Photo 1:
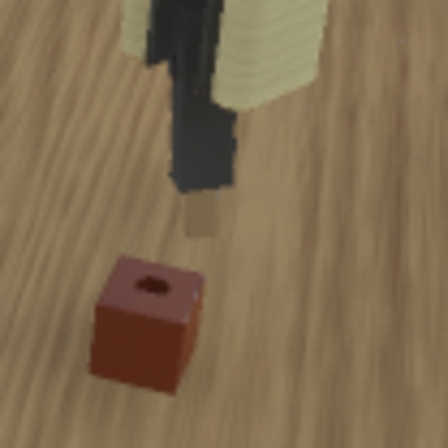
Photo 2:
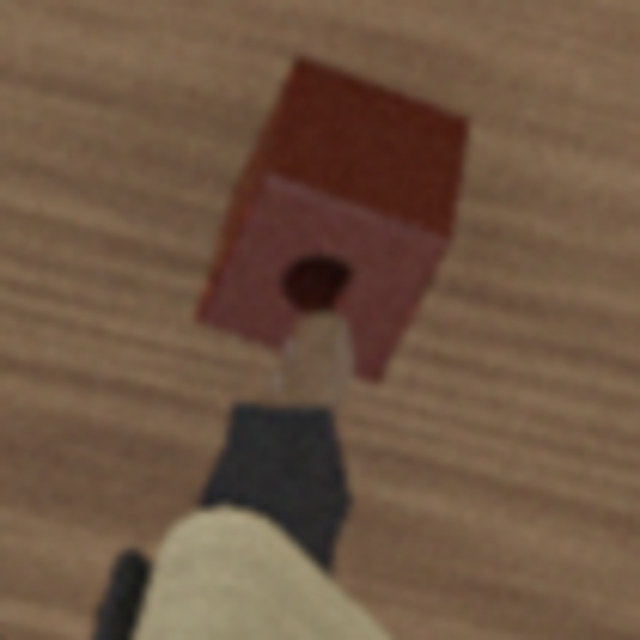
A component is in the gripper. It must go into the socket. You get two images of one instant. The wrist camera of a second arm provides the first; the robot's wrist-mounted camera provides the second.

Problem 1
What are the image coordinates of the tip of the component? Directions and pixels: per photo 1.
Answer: [200, 233]
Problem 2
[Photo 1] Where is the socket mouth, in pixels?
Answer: [152, 286]
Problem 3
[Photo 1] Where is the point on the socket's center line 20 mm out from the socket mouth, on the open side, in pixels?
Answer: [168, 163]
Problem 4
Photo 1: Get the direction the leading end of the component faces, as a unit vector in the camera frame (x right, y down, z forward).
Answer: [0.05, 0.82, 0.56]
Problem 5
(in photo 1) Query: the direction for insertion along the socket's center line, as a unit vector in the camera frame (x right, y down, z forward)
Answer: [-0.04, 0.77, 0.63]
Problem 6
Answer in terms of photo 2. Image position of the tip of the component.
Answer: [328, 341]
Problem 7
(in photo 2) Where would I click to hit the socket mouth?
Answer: [320, 286]
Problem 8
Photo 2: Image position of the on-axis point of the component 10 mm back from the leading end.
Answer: [283, 485]
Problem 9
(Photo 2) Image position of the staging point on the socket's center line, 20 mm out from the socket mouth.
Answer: [262, 539]
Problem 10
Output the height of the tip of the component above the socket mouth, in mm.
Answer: 10
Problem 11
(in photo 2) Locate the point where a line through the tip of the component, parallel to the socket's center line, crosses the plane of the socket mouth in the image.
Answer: [354, 221]
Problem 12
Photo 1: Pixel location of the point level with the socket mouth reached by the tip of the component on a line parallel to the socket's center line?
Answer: [191, 296]
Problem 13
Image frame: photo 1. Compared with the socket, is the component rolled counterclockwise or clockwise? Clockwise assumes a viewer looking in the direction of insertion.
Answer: counterclockwise
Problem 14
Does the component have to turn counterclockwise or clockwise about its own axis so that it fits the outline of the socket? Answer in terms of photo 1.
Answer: clockwise
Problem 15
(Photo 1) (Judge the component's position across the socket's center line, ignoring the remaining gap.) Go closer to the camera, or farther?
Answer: Farther.
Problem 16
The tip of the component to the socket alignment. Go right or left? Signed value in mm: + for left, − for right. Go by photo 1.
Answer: 5
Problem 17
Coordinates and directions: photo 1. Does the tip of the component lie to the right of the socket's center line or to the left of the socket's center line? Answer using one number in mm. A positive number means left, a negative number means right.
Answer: -5
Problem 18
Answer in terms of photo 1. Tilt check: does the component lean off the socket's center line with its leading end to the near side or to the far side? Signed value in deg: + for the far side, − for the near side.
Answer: -4
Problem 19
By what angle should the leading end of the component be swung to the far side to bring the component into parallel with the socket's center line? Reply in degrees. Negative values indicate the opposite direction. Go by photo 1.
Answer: 4
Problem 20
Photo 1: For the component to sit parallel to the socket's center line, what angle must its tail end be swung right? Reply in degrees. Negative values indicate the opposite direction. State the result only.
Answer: 6
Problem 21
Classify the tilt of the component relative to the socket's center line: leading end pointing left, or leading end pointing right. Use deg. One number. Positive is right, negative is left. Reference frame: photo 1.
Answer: 6
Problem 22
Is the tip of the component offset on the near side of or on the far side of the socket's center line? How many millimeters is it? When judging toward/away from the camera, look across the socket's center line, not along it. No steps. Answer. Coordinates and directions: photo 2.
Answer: 5 mm to the near side
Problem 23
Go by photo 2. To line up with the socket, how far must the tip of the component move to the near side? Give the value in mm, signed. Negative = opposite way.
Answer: -5
